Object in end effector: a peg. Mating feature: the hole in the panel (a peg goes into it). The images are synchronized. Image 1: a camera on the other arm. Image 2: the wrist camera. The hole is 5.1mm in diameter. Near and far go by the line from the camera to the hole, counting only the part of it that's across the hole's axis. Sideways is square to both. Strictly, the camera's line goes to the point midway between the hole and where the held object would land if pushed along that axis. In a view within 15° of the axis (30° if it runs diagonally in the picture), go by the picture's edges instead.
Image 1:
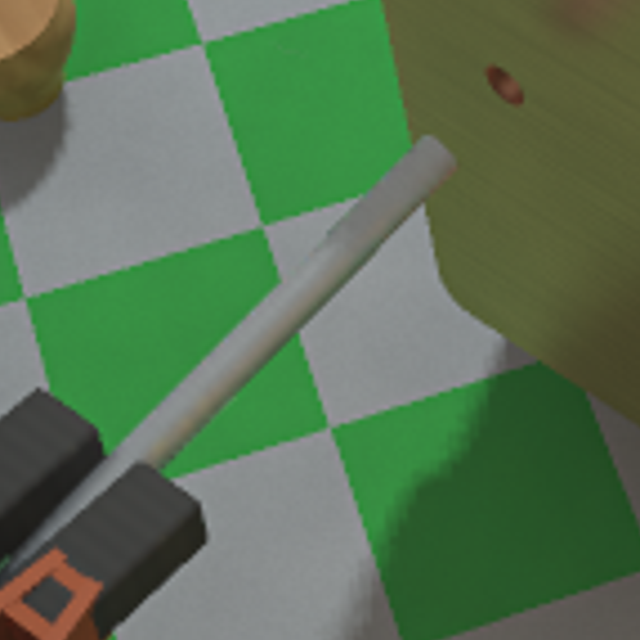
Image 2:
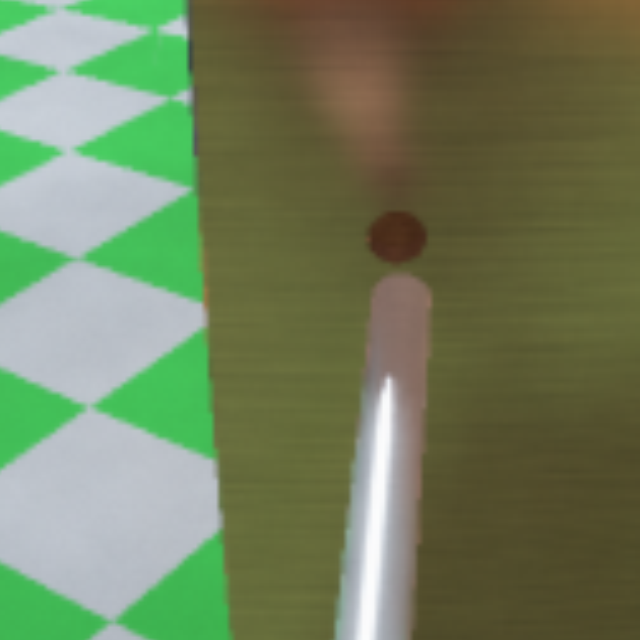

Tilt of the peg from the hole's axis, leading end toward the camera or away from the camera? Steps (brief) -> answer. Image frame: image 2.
If it were straight, the peg would be seen about 31° from end-on
It's seen about 37° from end-on
Its back end leans 37 - 31 = 6° away from the camera, so its leading end points toward the camera
Final answer: Toward
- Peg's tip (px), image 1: (441, 151)
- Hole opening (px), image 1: (505, 86)
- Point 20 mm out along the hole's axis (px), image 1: (380, 217)
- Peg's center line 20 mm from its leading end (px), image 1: (304, 290)
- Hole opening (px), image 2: (396, 237)
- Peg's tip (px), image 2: (401, 297)
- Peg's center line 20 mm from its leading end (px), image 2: (387, 474)
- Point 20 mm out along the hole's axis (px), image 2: (406, 367)
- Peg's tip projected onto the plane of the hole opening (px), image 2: (396, 235)
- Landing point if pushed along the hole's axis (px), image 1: (504, 84)
